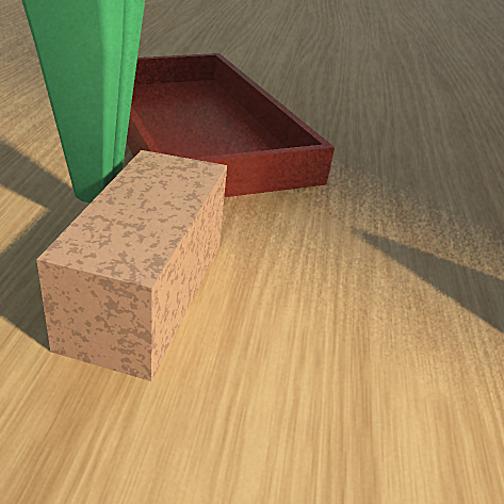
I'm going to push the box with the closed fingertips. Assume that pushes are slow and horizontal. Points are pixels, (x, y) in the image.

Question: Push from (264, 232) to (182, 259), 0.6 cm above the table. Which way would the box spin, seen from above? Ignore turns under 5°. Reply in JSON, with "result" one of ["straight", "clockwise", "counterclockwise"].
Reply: {"result": "counterclockwise"}
